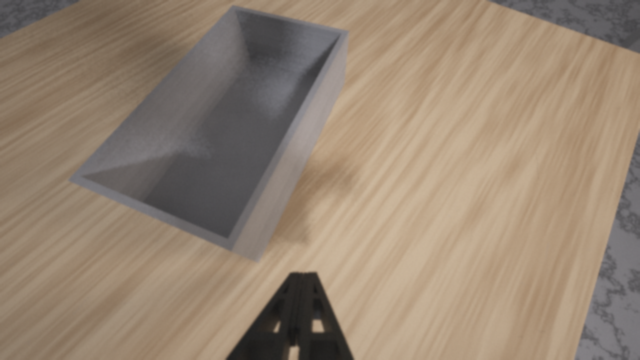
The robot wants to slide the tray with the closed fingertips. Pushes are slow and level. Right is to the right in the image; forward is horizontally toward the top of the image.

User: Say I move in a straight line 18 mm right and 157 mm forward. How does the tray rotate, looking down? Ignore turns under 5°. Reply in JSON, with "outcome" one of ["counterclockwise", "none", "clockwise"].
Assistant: {"outcome": "counterclockwise"}
